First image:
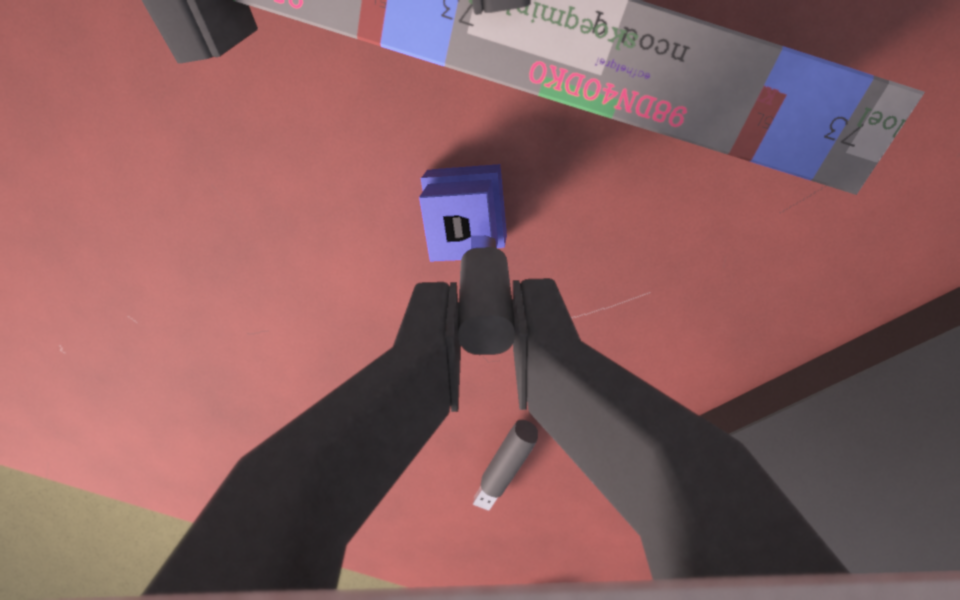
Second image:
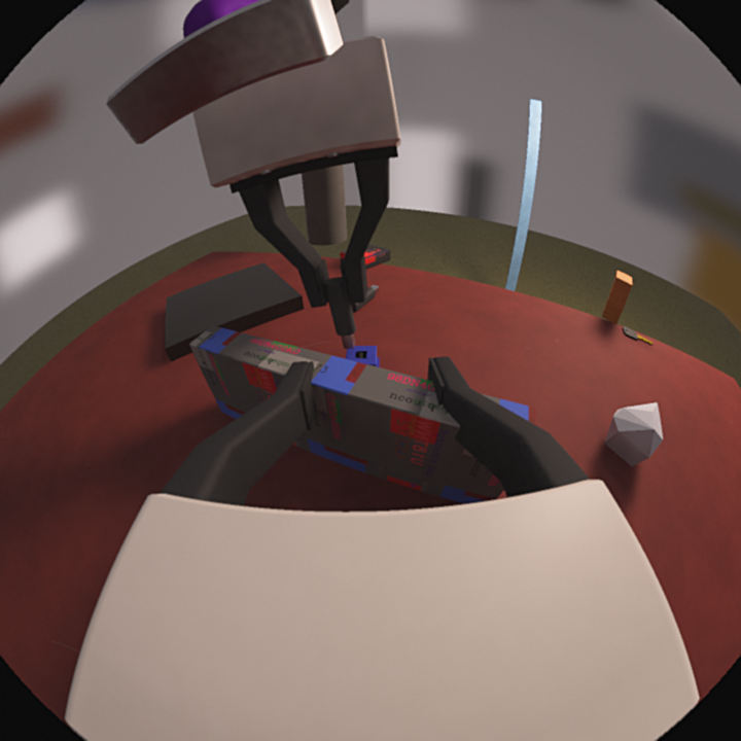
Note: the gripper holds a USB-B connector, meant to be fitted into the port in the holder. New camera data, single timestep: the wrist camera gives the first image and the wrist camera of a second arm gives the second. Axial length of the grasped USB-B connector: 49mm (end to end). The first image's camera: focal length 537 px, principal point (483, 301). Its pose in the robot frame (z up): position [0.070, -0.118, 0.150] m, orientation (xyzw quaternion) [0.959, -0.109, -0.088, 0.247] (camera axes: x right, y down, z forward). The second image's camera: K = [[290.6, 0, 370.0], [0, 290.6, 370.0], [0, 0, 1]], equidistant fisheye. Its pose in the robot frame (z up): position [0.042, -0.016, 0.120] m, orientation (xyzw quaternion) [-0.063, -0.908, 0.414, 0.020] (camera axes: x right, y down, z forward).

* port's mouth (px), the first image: (457, 228)
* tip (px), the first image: (483, 247)
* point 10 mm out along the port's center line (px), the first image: (452, 241)
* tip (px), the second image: (349, 345)
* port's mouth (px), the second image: (361, 354)
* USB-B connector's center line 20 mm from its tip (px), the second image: (343, 321)
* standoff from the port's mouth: 0.0038 m
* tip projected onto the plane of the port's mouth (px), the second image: (349, 350)
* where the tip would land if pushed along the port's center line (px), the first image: (485, 242)
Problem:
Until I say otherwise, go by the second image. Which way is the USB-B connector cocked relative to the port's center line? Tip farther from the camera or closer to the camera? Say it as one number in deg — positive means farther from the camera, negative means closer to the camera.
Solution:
-1.2
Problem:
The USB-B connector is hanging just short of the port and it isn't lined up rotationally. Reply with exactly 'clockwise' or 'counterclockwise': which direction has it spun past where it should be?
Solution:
clockwise
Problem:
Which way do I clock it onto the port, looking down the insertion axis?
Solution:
Counterclockwise
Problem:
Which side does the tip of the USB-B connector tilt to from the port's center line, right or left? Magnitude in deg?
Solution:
7.3° right
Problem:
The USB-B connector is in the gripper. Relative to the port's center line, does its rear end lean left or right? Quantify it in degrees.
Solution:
7.3° left
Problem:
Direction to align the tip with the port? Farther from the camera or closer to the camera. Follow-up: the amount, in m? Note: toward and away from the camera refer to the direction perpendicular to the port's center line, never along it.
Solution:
0.0058 m closer
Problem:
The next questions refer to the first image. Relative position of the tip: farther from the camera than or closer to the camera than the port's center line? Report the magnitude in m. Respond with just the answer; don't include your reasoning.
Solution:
0.0012 m farther
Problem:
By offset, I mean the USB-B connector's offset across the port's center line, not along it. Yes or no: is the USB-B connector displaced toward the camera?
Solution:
No
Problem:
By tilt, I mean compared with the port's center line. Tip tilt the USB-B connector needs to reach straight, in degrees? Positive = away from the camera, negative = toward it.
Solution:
-2.6°
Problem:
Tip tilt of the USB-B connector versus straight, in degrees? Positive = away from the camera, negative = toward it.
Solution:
+2.6°
